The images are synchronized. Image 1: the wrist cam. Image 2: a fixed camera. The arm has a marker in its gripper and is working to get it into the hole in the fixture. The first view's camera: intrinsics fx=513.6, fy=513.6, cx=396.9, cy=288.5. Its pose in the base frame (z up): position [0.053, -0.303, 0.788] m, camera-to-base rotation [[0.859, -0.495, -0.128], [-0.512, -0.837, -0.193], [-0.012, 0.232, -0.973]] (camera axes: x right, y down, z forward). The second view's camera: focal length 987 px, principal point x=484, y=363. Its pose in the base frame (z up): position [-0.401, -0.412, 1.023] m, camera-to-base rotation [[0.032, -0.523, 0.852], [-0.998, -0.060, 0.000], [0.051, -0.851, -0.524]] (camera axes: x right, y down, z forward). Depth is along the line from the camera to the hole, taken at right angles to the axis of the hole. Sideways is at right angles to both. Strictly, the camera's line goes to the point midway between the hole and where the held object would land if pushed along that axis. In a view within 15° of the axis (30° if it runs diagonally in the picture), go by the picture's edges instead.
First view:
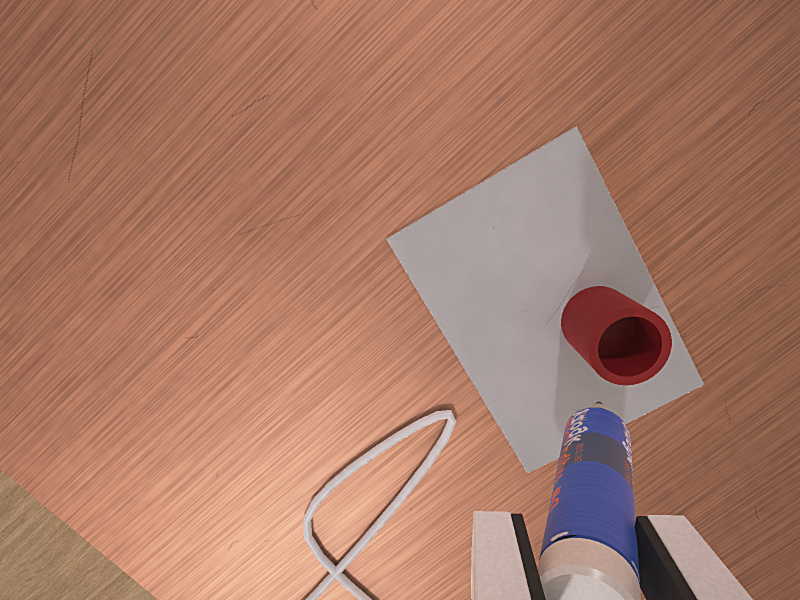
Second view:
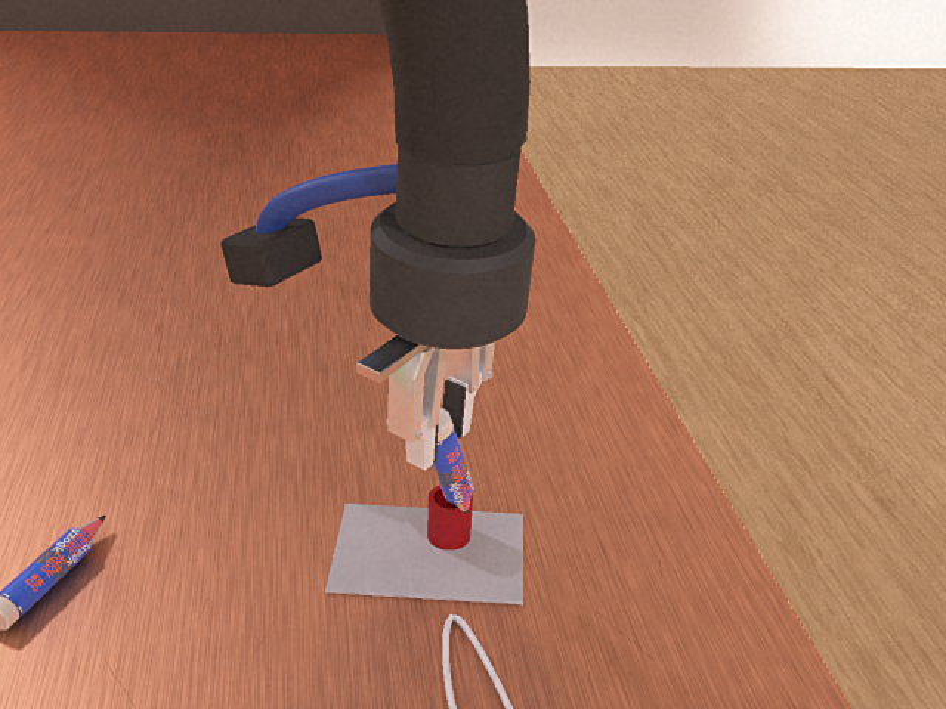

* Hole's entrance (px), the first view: x=630, y=347
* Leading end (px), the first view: x=599, y=403
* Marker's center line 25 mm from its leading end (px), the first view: x=596, y=436
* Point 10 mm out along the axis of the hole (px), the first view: x=643, y=357
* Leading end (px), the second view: x=466, y=512
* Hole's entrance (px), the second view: x=450, y=497
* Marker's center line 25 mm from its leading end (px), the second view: x=458, y=490
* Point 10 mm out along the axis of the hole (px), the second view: x=451, y=485
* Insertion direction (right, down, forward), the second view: [-0.05, 0.85, 0.52]
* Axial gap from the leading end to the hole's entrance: 4.6 mm
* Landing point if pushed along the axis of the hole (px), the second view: x=466, y=518
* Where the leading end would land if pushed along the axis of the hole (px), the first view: x=594, y=398
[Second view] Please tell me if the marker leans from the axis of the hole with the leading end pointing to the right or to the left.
Right
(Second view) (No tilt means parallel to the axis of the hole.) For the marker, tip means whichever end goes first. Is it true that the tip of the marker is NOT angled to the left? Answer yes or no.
yes
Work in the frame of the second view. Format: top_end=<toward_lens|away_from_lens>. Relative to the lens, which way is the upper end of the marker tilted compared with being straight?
top_end=toward_lens
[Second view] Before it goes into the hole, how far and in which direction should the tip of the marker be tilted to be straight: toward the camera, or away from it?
18° toward the camera
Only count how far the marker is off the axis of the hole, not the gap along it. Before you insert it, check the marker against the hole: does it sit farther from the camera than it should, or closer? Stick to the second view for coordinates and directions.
Closer
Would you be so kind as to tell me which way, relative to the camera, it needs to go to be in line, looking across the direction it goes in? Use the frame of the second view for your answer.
Away from the camera
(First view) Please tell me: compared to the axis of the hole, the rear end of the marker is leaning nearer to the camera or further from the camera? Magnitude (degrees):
17° nearer
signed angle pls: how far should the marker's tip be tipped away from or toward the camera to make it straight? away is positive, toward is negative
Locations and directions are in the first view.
-17°
